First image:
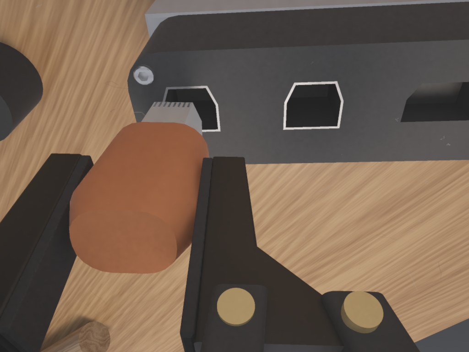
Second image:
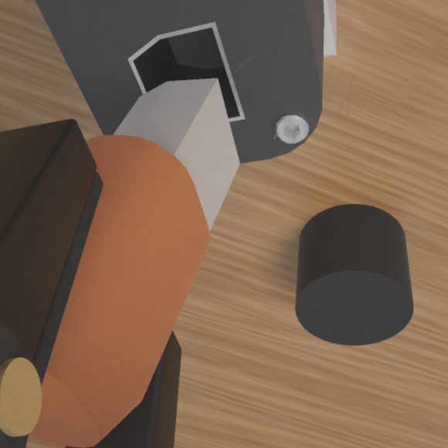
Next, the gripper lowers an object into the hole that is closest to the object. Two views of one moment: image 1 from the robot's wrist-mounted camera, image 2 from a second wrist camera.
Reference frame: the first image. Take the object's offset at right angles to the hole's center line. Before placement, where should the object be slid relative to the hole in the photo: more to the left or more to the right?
It should be slid more to the right.

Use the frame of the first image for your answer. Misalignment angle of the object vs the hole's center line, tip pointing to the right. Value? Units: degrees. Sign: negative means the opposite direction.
+2

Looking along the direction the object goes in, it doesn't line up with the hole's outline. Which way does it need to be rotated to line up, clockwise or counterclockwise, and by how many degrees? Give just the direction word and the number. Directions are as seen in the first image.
counterclockwise 3

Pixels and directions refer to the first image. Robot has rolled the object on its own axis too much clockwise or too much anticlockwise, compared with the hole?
clockwise

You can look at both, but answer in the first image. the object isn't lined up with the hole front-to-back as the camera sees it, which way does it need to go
forward, toward the camera

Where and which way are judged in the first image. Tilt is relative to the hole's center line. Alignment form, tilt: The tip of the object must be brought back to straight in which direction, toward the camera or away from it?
The tip must be brought back 9° toward the camera.

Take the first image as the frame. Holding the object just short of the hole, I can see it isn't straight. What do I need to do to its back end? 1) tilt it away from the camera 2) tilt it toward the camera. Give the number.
1
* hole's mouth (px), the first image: (190, 110)
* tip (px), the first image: (175, 124)
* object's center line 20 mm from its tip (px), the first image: (160, 160)
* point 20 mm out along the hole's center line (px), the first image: (179, 153)
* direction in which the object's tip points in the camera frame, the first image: [0.03, -0.51, 0.86]
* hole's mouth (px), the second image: (185, 82)
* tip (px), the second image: (189, 123)
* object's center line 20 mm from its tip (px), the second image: (137, 214)
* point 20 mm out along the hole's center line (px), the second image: (159, 163)
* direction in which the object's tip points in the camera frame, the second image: [0.27, -0.71, 0.65]
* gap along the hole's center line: 6.4 mm
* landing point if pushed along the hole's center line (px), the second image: (196, 100)
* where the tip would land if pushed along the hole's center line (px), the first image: (179, 112)

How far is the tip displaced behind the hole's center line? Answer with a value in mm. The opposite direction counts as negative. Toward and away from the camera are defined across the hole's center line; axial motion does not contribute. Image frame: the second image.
+2.3

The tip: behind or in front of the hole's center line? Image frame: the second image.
behind

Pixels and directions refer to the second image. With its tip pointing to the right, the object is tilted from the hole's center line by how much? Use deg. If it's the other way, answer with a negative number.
+9
